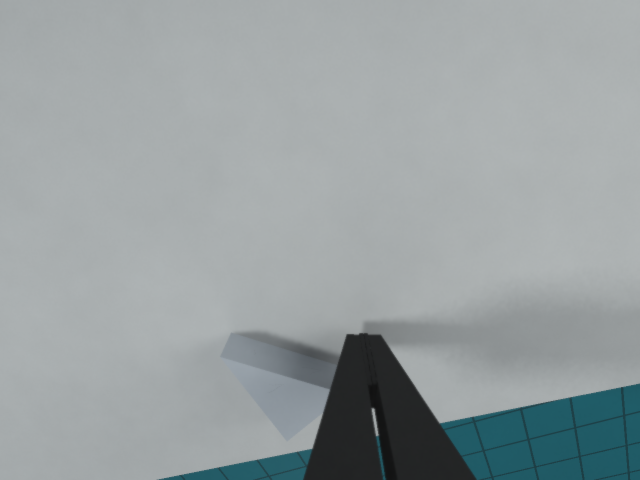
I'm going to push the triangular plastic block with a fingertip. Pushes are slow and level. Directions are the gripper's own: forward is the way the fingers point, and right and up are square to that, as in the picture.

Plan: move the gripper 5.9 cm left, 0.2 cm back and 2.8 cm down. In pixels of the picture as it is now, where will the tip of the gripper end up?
(254, 382)

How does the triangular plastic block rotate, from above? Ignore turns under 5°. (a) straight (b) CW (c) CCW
c
